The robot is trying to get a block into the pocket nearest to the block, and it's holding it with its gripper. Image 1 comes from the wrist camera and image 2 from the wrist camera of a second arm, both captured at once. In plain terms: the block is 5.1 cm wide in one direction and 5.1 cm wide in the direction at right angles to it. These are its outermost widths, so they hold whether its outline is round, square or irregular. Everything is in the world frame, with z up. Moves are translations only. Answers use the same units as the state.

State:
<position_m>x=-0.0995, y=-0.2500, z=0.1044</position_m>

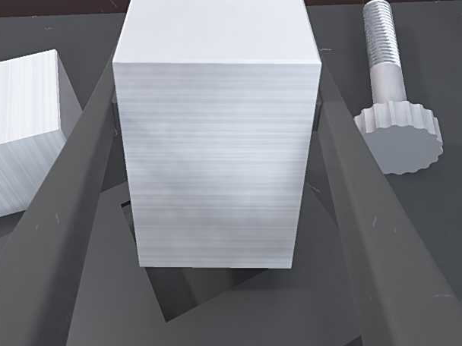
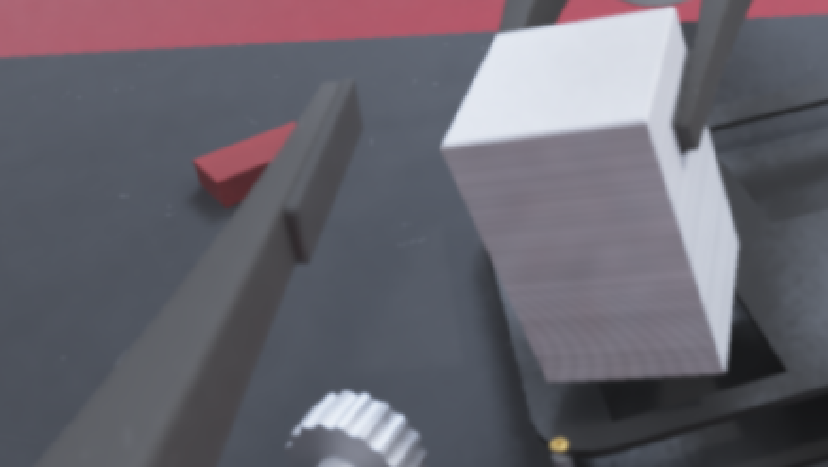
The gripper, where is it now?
x=-0.0995, y=-0.2500, z=0.1044

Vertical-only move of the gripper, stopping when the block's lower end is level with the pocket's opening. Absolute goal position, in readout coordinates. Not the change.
x=-0.0995, y=-0.2500, z=0.0915
